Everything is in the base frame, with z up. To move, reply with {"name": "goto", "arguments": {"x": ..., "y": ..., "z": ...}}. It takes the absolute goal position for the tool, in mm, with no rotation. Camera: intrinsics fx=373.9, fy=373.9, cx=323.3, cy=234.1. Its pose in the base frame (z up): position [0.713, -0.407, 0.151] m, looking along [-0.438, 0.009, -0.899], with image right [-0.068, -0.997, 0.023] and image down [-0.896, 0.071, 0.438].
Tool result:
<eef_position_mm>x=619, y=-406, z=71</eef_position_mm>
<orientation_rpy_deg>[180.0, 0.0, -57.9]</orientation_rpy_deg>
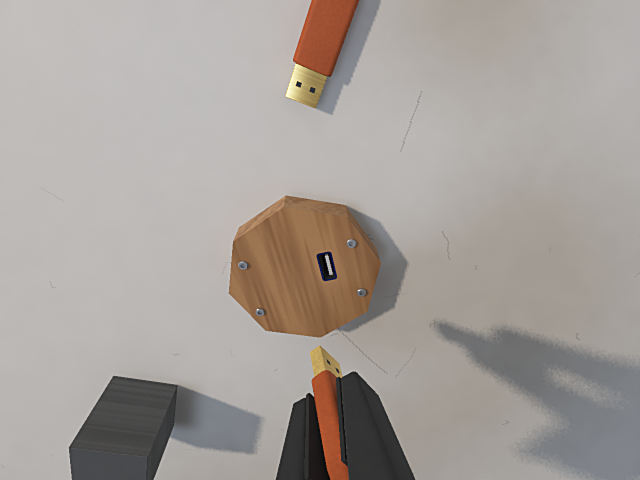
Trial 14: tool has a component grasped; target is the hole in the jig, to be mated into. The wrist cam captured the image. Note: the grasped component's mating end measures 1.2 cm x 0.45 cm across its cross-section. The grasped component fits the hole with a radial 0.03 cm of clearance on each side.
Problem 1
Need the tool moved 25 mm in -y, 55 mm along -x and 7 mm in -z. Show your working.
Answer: Now at x=619, y=-406, z=71
Move by x=-55, y=-25, z=-7
x: 619 - 55 = 564
y: -406 - 25 = -431
z: 71 - 7 = 64
Answer: {"name": "goto", "arguments": {"x": 564, "y": -431, "z": 64}}
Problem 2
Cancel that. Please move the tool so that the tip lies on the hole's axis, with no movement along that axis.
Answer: {"name": "goto", "arguments": {"x": 632, "y": -409, "z": 71}}
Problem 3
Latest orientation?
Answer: [180.0, 0.0, -57.9]
